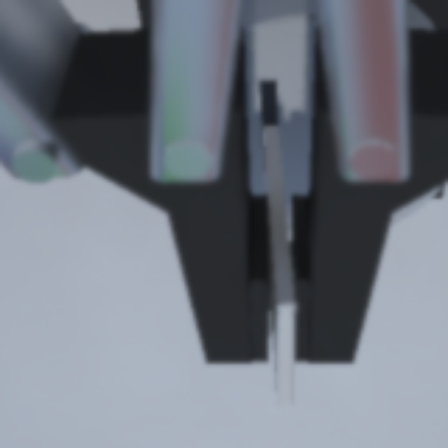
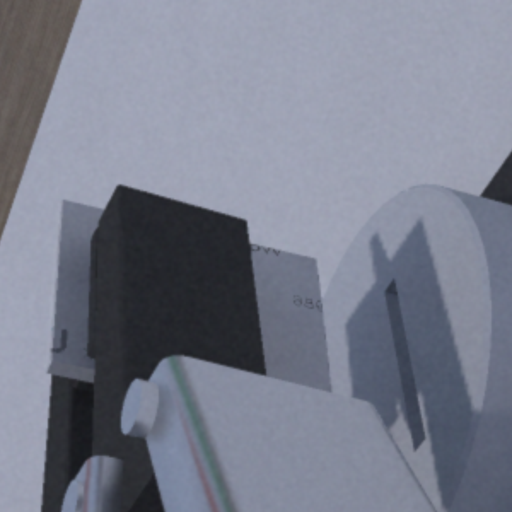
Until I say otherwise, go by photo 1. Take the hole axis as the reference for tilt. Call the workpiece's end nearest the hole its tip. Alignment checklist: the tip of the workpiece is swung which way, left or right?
left
